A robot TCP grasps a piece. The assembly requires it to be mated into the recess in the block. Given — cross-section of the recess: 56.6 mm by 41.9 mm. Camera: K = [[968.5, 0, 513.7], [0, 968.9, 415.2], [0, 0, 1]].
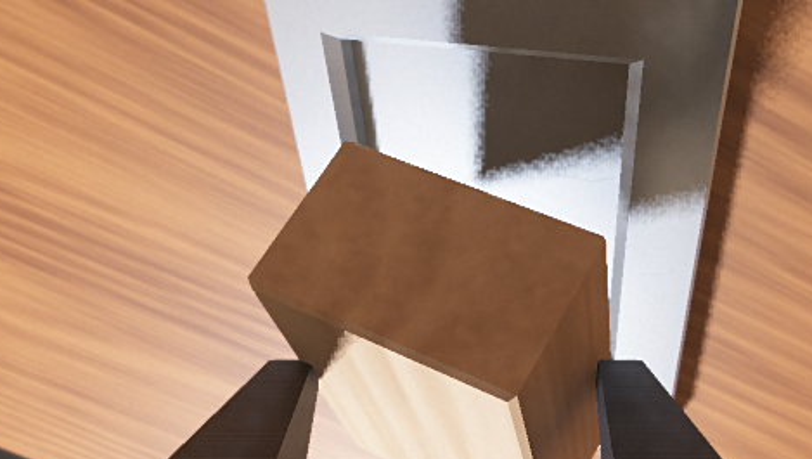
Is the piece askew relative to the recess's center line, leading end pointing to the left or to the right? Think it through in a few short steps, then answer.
Leading end at (498,293)
20 mm back along its center line: (431,404)
If it were straight, that would be at (469,395)
The difference has a component of 33.3 px to the left
At about 7.29 px/mm, that's 33.3 / 7.29 = 4.6 mm
Its rear end leans asin(4.6 / 20) = 13° that way, so its leading end points to the right
Final answer: right
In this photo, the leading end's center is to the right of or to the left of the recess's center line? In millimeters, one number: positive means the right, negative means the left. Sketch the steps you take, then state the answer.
Leading end at (498,293), recess at (486,218)
Gap along the axis ≈ 19.8 mm
Pushed straight in, it lands at (523,208)
Its miss has a component of 32.5 px to the right
Scale that way ≈ 6.21 px/mm
Offset = 32.5 / 6.21 = 5.2 mm
Final answer: +5.2
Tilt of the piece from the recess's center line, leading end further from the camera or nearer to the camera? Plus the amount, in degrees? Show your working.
If it were straight, the piece would be seen about 45° from end-on
It's seen about 66° from end-on
Its rear end leans 66 - 45 = 21° further from the camera, so its leading end points nearer to the camera
Final answer: 21° nearer
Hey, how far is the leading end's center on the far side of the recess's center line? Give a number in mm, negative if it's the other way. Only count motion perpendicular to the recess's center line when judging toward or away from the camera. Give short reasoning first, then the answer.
Leading end at (498,293), recess at (486,218)
Gap along the axis ≈ 19.8 mm
Pushed straight in, it lands at (523,208)
Its miss has a component of 20.6 px nearer to the camera
Scale that way ≈ 4.8 px/mm
Offset = 20.6 / 4.8 = 4.3 mm
Final answer: -4.3
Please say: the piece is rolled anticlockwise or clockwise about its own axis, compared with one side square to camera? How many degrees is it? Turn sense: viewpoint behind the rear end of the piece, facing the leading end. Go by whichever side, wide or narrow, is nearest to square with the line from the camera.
22° anticlockwise
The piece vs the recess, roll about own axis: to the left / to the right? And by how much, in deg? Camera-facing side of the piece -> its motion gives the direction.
0°
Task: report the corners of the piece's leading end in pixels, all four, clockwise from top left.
(355,142), (603,235), (610,410), (428,331)
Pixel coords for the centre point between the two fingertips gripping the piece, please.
(456,370)
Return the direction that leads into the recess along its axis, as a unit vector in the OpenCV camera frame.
[0.19, -0.76, 0.62]
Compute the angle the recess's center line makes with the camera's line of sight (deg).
41
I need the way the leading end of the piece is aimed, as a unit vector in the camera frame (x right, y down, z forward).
[0.47, -0.82, 0.31]
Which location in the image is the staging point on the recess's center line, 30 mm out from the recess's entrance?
(443,351)
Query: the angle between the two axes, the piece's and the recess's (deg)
24
